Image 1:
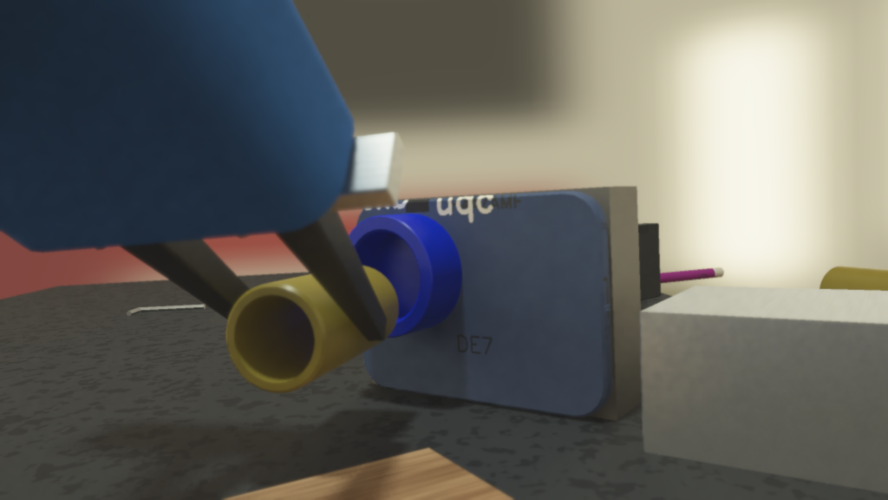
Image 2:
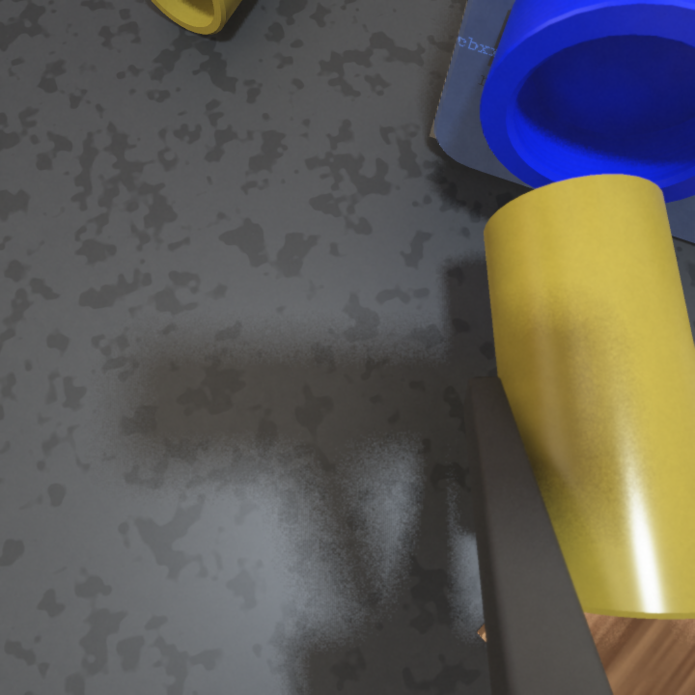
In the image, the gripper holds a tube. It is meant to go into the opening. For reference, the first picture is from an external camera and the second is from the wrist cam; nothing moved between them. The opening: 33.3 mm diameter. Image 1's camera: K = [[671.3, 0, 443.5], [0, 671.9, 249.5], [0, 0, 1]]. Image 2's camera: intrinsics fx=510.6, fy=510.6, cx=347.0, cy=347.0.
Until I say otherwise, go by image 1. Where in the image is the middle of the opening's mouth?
(382, 277)
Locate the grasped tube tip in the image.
(358, 307)
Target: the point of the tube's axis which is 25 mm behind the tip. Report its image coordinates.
(329, 318)
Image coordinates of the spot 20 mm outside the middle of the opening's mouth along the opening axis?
(344, 283)
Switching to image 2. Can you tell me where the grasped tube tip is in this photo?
(568, 222)
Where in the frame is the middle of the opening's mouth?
(612, 128)
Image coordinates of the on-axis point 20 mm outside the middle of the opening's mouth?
(583, 229)
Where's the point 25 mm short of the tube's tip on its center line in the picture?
(588, 358)
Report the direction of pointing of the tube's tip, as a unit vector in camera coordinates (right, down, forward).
[-0.02, -0.97, 0.26]
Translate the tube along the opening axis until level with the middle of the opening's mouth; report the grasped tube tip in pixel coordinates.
(586, 160)
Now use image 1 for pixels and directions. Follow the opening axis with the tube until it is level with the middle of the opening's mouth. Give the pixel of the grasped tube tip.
(384, 301)
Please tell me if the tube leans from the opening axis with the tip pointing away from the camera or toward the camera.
away
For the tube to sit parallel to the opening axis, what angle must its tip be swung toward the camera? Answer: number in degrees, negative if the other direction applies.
21
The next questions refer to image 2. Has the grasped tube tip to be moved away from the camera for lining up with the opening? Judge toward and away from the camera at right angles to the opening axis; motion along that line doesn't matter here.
no
